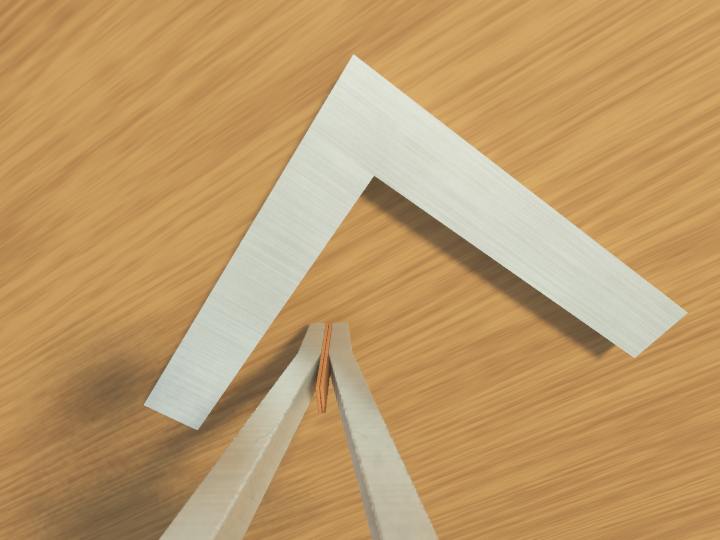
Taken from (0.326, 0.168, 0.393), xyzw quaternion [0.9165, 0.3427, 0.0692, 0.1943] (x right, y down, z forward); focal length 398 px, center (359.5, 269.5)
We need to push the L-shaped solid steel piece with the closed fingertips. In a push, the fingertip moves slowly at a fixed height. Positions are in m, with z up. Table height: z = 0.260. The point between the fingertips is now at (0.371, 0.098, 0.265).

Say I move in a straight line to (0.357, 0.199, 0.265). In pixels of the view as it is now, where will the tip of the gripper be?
(513, 84)

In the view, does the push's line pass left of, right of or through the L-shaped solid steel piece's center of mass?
Through it

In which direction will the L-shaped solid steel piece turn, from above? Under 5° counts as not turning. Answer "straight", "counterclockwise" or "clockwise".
straight

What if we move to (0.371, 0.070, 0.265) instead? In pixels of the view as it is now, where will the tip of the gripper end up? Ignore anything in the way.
(287, 377)

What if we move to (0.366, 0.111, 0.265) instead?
(342, 303)

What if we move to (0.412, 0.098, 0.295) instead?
(417, 451)
